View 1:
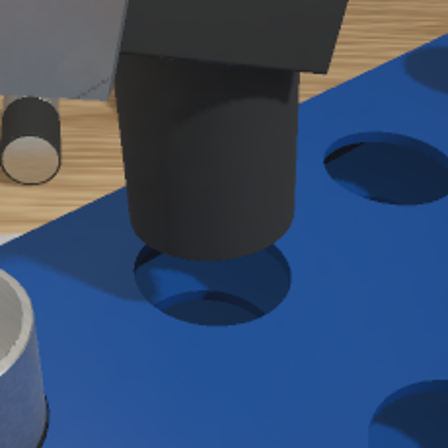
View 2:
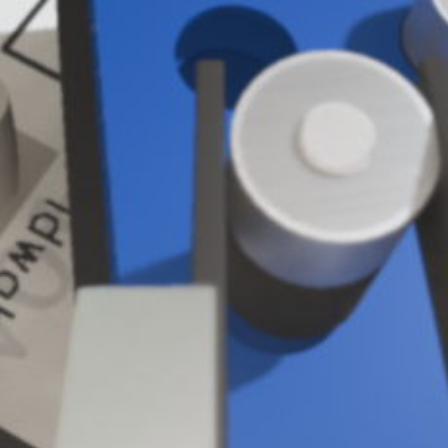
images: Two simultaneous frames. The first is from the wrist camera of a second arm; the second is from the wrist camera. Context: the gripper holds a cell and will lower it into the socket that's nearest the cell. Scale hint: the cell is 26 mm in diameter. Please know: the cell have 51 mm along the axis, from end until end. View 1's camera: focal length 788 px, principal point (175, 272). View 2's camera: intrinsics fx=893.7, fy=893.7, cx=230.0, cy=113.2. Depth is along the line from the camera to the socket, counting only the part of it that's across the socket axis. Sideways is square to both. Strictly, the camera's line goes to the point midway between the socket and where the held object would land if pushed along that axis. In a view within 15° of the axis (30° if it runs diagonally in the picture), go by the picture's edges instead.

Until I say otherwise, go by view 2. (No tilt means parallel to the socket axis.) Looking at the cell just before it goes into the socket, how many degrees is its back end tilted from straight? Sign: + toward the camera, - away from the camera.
+5°

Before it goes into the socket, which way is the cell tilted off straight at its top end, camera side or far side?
Camera side

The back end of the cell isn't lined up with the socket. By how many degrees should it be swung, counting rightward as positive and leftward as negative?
+3°

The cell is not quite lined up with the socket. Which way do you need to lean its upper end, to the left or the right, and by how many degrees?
To the right, 3°

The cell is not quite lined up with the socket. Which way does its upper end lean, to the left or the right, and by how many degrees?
To the left, 3°

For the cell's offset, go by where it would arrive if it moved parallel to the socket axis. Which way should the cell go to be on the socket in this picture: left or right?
left

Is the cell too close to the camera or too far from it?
Too close
